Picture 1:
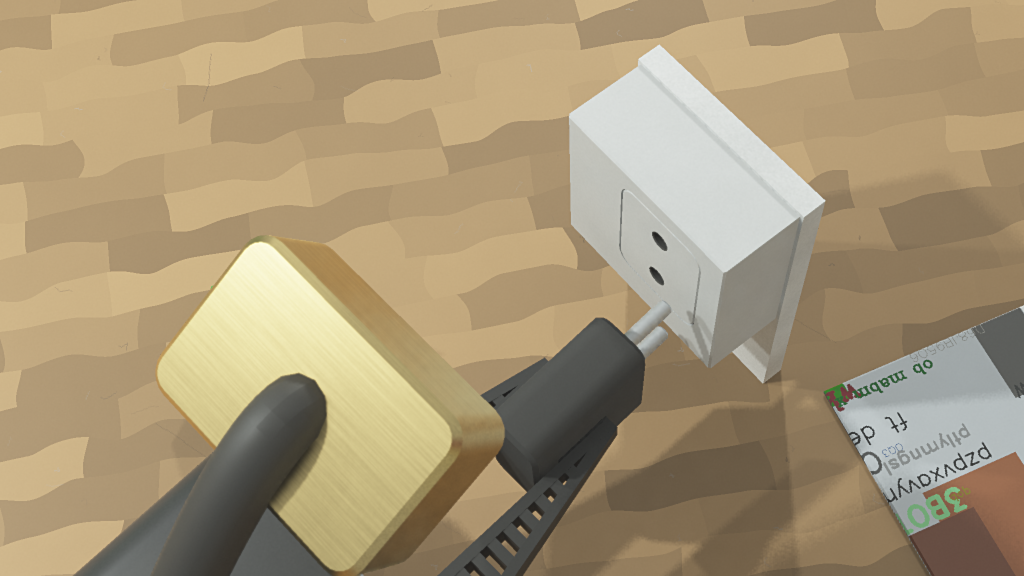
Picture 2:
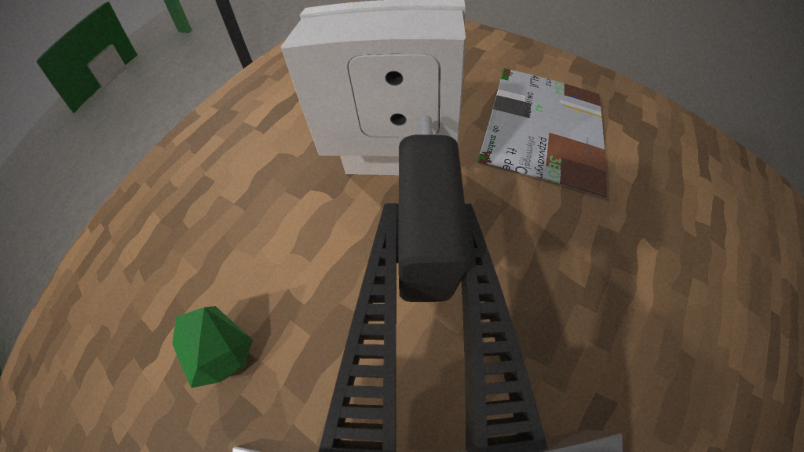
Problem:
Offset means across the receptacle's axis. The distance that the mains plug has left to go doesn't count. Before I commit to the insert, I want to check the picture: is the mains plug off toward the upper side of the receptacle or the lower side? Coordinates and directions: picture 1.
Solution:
It's off toward the lower side in the picture.
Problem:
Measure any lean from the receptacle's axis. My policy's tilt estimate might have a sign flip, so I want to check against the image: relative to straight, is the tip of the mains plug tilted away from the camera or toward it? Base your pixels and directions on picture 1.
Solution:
The tip is tilted toward the camera.
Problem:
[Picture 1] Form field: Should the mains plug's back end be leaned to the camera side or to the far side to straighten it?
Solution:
The back end should be leaned 2° to the camera side.
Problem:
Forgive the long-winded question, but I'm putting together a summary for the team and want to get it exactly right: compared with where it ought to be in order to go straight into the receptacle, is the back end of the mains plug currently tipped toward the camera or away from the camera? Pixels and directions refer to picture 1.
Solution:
Away
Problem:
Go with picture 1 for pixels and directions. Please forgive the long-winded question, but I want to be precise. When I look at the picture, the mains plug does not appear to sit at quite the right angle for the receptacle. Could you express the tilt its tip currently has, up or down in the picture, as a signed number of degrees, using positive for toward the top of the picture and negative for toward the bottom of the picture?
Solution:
+6°
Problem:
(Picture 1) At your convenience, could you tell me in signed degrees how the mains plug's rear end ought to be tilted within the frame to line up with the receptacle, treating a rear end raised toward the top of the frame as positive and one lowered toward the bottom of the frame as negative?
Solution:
+6°
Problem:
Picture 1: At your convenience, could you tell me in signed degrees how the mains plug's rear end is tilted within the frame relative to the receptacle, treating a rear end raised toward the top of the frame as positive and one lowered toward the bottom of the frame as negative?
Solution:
-6°
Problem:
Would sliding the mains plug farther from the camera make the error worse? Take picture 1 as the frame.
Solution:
Yes
